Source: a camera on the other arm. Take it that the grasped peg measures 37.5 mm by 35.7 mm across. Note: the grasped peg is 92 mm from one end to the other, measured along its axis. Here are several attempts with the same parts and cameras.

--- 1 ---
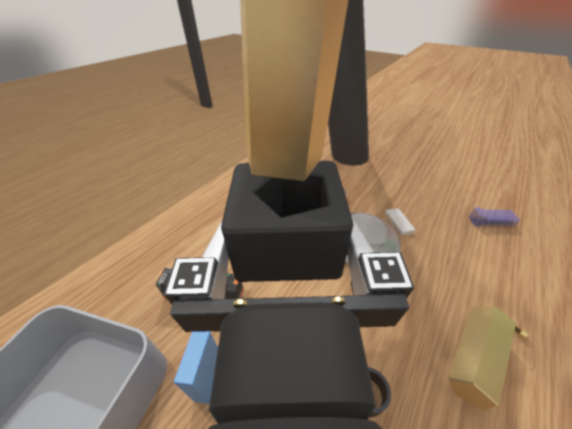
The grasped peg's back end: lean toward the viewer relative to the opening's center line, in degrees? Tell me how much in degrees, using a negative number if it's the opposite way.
-2

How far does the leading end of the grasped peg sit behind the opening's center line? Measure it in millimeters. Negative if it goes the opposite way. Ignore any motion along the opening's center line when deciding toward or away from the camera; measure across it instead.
+5

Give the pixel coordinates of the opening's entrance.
(293, 190)

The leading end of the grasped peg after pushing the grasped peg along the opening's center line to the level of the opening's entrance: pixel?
(283, 184)

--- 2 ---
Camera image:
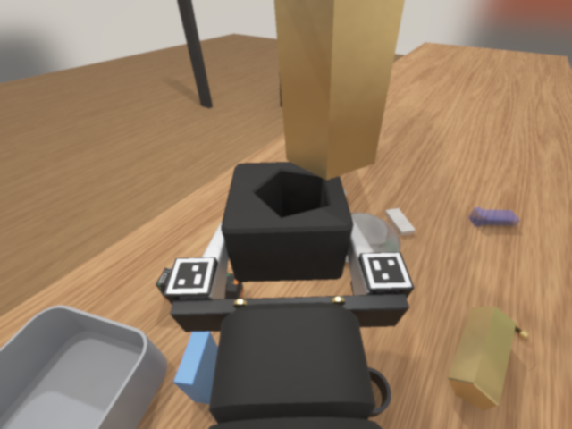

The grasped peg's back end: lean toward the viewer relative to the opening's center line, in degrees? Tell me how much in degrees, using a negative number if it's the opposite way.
0

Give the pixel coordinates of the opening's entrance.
(293, 190)

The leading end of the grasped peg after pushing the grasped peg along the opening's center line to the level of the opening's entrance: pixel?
(326, 189)

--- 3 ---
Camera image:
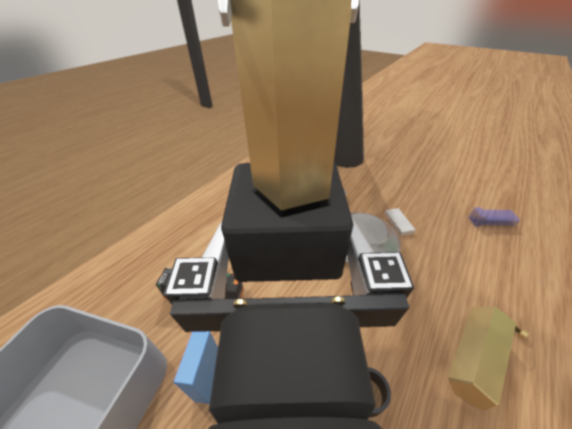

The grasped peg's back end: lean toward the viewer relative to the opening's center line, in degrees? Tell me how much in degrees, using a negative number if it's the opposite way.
0

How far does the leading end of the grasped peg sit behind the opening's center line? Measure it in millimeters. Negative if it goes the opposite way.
0

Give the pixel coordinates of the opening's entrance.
(293, 190)

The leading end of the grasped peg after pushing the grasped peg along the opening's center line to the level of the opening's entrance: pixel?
(293, 190)

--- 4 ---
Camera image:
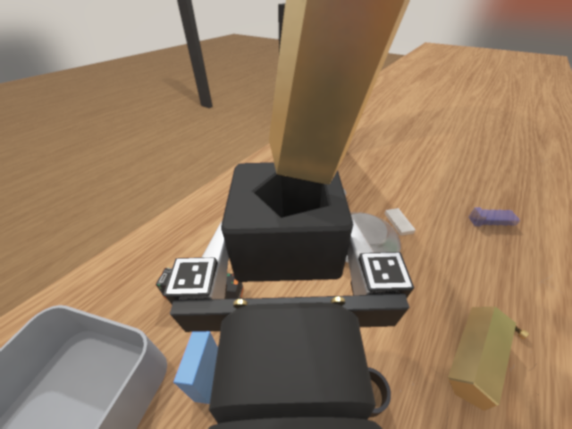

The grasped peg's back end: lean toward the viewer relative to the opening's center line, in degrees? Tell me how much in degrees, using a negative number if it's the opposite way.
+8

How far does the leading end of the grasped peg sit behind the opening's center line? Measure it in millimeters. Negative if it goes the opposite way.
+4

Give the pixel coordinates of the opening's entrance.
(293, 190)

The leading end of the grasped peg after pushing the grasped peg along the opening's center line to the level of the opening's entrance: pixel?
(304, 184)

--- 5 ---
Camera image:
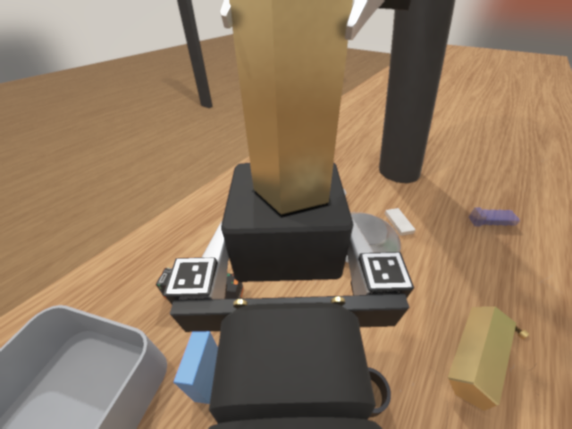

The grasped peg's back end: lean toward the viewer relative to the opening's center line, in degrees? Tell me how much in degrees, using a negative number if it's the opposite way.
0

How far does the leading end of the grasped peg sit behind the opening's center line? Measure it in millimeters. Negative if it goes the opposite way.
0

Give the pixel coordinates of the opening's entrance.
(293, 190)

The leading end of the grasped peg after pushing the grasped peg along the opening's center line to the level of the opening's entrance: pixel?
(293, 190)

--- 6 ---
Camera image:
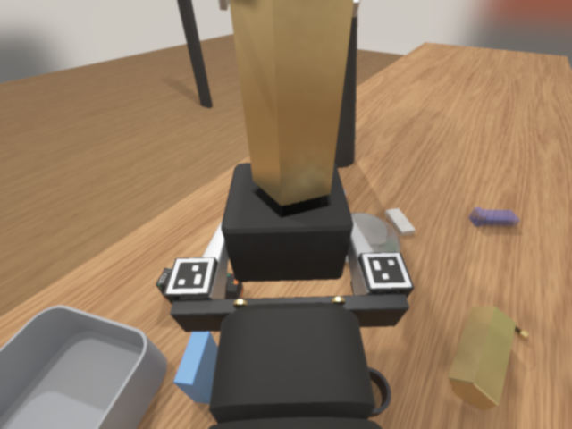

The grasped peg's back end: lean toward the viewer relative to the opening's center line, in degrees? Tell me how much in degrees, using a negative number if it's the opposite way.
0

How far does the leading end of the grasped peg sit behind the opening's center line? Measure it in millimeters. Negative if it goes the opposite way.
0

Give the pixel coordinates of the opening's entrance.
(293, 190)

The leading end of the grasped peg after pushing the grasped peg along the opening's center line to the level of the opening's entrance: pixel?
(293, 189)

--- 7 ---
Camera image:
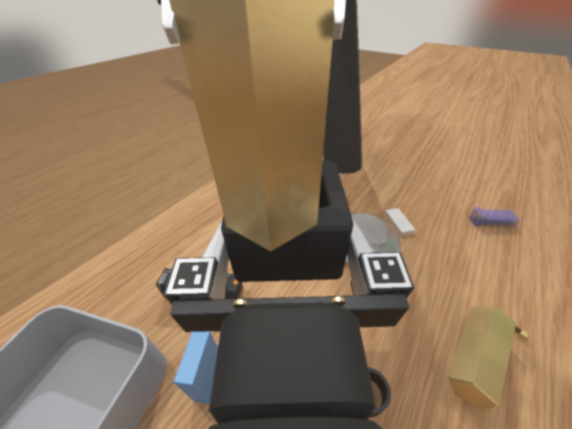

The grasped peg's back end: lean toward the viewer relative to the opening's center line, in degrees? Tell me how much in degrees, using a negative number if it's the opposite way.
0

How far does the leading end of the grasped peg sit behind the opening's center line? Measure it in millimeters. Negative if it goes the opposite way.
-21

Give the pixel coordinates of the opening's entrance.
(293, 190)

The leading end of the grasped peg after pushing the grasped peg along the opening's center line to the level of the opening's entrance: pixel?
(272, 220)

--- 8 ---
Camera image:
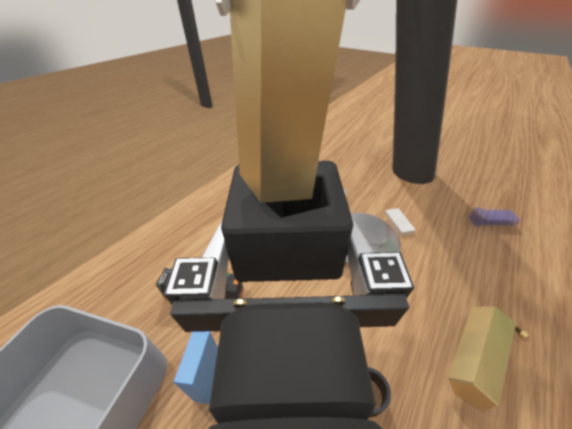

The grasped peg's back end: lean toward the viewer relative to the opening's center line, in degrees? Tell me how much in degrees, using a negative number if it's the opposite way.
0

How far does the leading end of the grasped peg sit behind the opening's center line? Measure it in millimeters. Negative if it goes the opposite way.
0

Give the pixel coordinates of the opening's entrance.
(293, 190)

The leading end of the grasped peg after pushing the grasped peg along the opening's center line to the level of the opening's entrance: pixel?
(280, 189)
